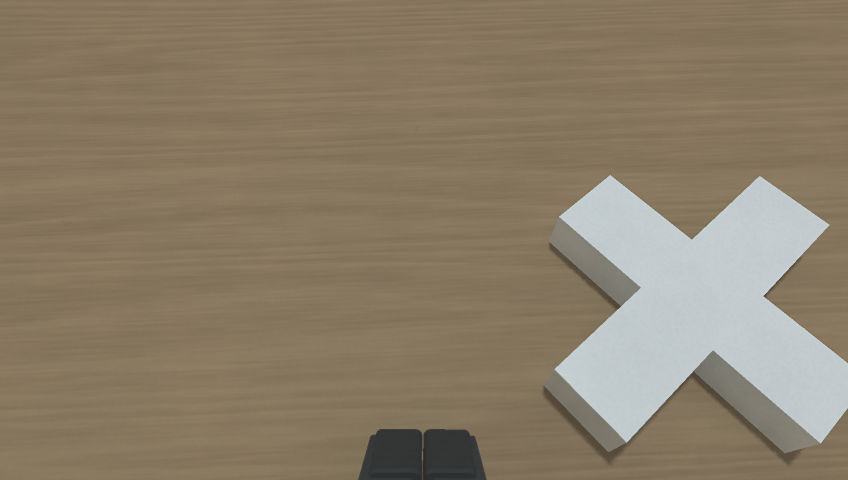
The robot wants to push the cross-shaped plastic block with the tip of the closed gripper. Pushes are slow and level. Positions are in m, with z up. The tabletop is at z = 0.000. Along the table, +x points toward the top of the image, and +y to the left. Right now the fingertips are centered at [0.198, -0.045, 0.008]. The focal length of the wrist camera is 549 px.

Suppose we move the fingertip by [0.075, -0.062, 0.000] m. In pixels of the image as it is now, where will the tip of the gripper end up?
[650, 183]

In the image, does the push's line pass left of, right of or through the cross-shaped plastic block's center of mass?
Left of it

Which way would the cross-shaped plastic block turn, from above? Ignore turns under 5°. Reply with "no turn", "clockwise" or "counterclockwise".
clockwise

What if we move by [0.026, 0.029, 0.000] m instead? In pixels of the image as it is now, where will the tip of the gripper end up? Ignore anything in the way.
[294, 355]
